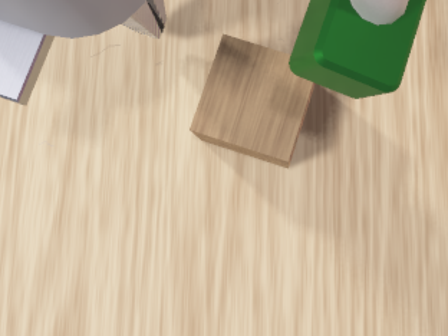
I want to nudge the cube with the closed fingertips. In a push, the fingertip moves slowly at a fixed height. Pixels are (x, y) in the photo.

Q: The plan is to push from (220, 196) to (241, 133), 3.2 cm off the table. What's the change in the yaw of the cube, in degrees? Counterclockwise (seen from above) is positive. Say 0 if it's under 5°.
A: 0
